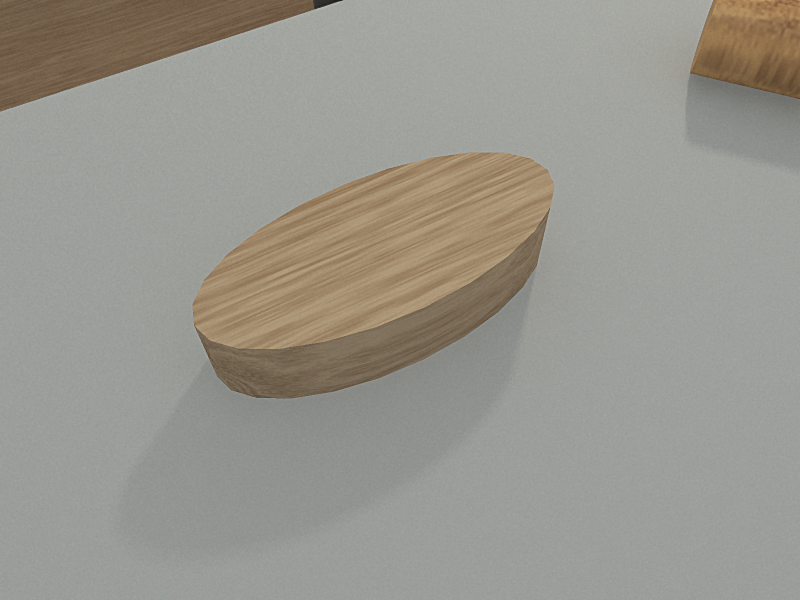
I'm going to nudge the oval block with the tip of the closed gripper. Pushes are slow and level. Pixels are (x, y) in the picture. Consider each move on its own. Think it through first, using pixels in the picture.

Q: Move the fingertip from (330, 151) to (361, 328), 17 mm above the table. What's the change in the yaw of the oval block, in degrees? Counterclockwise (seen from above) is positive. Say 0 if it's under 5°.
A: Center of mass: (383, 272)
Looking along the push, its line passes 11 mm right of the center of mass.
Pushing on the right turns it counterclockwise.
Answer: 39

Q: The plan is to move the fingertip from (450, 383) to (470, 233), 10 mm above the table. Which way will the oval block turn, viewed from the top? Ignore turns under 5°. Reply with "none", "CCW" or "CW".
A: Center of mass: (383, 272)
Looking along the push, its line passes 29 mm right of the center of mass.
Pushing on the right turns it counterclockwise.
Answer: CCW

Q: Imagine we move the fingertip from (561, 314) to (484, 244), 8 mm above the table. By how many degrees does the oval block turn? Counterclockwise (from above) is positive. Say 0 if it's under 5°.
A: Center of mass: (383, 272)
Looking along the push, its line passes 42 mm right of the center of mass.
Pushing on the right turns it counterclockwise.
Answer: 23
